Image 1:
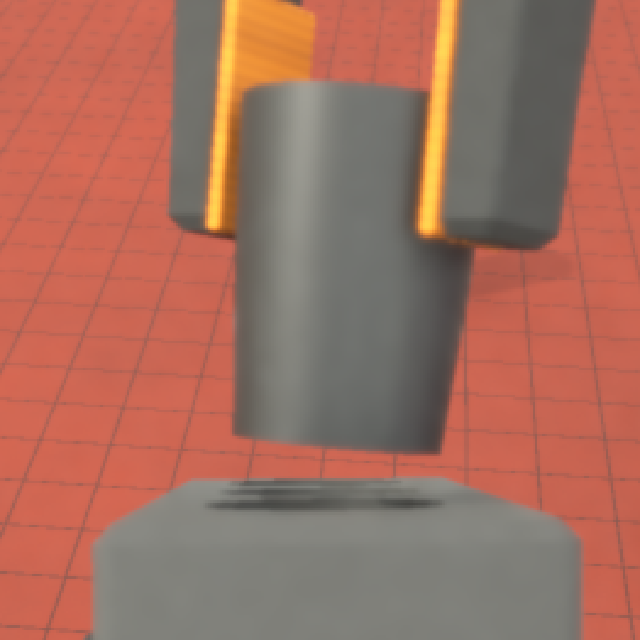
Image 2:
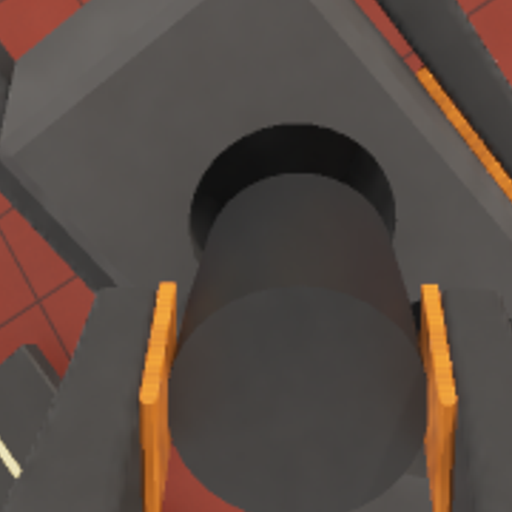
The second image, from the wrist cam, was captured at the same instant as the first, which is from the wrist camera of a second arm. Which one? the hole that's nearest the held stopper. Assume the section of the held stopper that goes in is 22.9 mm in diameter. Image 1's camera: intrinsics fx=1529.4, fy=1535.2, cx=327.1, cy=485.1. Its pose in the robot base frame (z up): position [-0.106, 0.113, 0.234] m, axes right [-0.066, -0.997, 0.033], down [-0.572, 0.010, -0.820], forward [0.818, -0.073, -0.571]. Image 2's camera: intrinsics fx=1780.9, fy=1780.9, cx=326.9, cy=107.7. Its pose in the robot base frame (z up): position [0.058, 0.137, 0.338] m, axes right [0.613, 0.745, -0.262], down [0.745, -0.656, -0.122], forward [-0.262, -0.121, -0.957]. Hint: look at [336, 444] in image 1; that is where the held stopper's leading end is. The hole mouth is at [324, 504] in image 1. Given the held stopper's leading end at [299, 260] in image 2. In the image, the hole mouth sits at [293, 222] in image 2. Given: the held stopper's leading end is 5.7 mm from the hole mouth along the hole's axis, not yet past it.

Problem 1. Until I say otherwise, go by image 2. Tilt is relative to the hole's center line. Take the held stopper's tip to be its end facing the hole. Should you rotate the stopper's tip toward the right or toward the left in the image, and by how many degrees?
Toward the left, 6°
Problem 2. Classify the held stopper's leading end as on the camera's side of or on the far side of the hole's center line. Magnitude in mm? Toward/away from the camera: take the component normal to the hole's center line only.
Far side, 2 mm
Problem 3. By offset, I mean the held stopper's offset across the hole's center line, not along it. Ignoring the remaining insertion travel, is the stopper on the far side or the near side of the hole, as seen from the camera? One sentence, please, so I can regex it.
It is on the far side.
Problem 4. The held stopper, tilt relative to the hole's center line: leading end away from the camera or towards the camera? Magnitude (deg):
Towards, 1°
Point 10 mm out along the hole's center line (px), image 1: [323, 399]
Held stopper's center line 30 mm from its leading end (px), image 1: [365, 131]
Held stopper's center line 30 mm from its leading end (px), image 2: [298, 394]
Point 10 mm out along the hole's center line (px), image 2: [301, 256]
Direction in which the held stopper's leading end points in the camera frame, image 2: [-0.01, -0.33, 0.94]
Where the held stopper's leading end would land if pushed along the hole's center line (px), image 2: [294, 240]
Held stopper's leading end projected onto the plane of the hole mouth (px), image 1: [337, 503]
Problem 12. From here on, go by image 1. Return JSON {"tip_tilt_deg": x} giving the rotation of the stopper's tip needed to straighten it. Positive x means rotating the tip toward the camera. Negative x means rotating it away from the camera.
{"tip_tilt_deg": 2}
